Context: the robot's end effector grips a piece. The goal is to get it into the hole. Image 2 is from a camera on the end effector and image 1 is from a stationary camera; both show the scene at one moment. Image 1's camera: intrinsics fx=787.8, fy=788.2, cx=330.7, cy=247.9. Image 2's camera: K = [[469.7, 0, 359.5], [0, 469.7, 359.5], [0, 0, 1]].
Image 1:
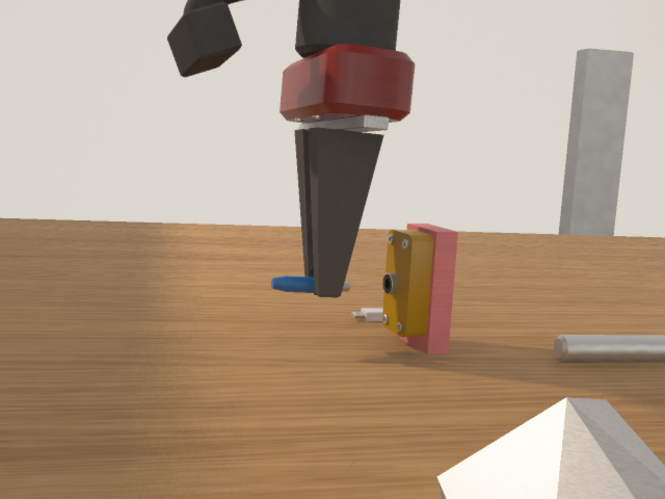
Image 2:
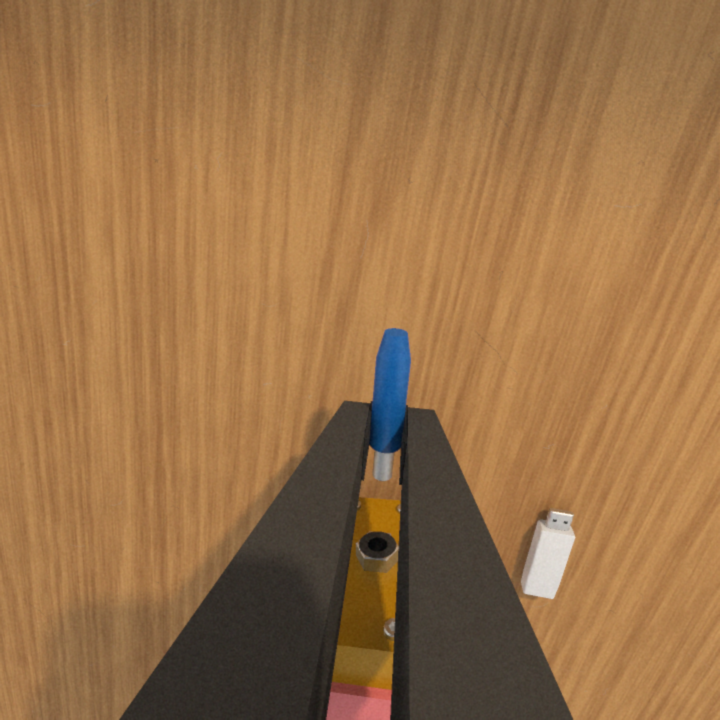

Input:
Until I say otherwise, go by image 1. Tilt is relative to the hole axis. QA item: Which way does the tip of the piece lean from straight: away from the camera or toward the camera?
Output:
The tip leans 4° toward the camera.

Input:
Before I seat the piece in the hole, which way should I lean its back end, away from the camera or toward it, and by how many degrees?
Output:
Toward the camera, by 4 degrees.

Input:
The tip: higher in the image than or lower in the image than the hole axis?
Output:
lower

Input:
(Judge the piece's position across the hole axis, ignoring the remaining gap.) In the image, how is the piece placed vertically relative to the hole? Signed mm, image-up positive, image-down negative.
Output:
-1.2 mm

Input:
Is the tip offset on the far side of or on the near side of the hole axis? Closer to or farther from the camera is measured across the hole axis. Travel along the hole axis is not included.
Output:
far side

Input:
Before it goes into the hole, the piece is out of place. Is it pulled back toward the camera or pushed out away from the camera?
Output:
Pushed out
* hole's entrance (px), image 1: (387, 283)
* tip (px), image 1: (349, 286)
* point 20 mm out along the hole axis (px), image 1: (354, 284)
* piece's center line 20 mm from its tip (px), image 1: (314, 285)
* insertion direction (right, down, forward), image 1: [0.92, -0.01, 0.39]
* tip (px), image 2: (382, 476)
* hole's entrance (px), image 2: (377, 544)
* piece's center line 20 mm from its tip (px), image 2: (388, 414)
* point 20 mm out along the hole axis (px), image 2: (377, 487)
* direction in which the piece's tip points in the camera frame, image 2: [-0.06, 0.91, 0.41]
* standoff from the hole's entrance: 22.4 mm
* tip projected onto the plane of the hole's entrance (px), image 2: (382, 541)
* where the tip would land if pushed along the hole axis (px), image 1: (386, 285)
